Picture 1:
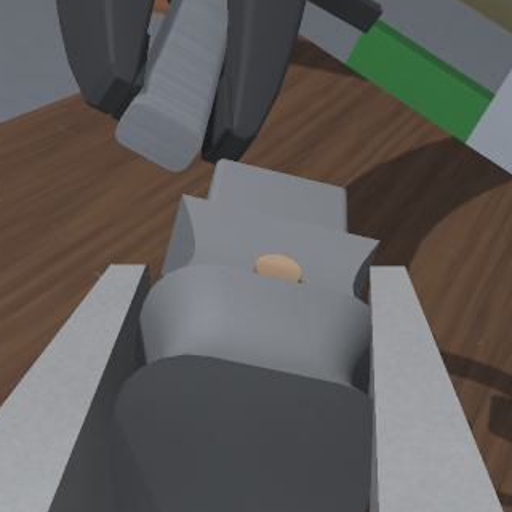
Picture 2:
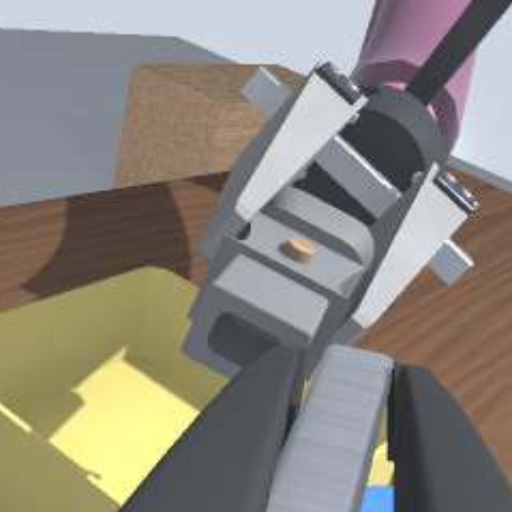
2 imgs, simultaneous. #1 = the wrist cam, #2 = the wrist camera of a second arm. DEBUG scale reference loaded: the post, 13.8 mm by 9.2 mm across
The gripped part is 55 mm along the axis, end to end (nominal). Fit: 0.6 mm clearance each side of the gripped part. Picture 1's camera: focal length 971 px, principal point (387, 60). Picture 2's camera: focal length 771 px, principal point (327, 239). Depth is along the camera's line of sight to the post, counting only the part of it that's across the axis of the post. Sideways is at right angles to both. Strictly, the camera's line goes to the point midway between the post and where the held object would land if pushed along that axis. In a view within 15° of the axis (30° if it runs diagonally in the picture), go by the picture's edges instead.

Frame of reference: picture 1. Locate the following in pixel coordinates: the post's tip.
(159, 138)
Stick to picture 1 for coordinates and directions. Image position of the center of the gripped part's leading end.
(270, 216)
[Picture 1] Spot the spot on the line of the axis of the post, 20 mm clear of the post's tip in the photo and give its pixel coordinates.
(137, 201)
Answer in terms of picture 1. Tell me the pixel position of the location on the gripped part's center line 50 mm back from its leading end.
(247, 432)
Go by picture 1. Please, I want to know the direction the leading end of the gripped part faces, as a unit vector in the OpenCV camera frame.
[-0.05, -0.41, 0.91]
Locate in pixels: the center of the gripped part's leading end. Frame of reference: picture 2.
(244, 344)
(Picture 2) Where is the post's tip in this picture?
(357, 369)
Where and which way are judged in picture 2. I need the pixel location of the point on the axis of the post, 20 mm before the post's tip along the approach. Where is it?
(371, 325)
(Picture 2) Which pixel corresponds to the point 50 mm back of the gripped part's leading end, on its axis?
(300, 258)
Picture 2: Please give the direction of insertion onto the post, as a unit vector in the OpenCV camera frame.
[-0.19, 0.33, -0.92]
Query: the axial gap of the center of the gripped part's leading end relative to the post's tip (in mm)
2.6 mm
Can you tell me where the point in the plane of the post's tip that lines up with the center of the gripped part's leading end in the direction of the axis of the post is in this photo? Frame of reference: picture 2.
(240, 350)
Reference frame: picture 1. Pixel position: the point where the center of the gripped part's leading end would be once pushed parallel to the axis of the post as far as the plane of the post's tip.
(271, 208)
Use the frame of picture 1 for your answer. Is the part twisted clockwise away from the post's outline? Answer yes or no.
No
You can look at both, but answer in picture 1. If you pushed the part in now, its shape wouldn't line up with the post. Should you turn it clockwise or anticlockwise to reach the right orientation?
Turn it clockwise.
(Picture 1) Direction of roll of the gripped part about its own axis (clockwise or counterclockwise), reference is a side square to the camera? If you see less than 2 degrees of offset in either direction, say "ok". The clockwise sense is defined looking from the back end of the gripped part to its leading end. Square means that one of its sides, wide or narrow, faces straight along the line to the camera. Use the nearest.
clockwise
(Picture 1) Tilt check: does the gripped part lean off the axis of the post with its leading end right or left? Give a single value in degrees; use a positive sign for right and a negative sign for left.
0.0
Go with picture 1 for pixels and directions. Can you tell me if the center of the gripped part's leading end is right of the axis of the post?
yes
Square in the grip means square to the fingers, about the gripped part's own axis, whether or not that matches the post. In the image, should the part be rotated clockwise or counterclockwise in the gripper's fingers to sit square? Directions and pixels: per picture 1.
counterclockwise
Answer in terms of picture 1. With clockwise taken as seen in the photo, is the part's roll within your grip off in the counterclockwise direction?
No
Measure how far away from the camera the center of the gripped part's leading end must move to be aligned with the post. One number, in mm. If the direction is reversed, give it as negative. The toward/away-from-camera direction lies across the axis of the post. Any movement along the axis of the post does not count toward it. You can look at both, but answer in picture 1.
-9.7
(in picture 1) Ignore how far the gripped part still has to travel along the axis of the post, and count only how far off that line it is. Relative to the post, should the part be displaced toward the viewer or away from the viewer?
Toward the viewer
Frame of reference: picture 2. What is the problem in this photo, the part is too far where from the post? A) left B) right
A
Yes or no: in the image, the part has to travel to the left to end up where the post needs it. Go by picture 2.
No
